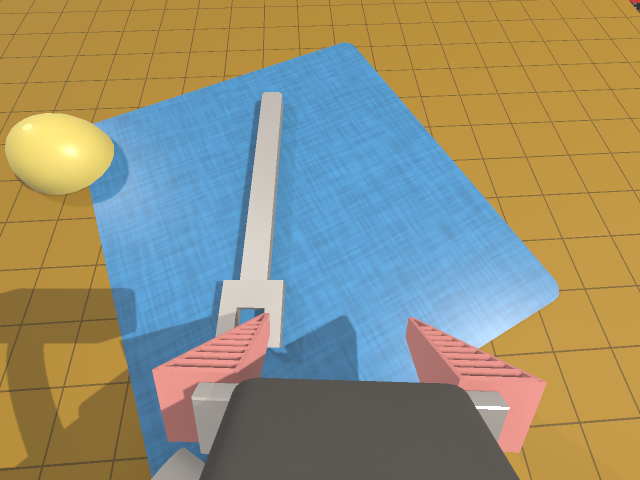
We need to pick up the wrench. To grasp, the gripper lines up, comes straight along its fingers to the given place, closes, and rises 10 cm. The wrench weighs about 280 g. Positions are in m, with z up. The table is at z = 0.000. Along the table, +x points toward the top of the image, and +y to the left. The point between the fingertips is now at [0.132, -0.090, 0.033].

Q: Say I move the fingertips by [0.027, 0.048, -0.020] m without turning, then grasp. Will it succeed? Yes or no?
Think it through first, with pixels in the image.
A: Open fingertips: [198, 278] and [310, 281]
Their height above the table: 0.013 m
Way in: clear.
The fingers overlap it by 0.001 m from their tips.
They meet a corner or a slope.
That's too steep for friction to hold.
Answer: No

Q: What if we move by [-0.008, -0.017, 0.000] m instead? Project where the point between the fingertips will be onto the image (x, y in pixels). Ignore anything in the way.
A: [375, 342]

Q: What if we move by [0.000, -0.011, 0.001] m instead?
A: [360, 326]

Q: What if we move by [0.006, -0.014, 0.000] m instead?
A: [365, 313]
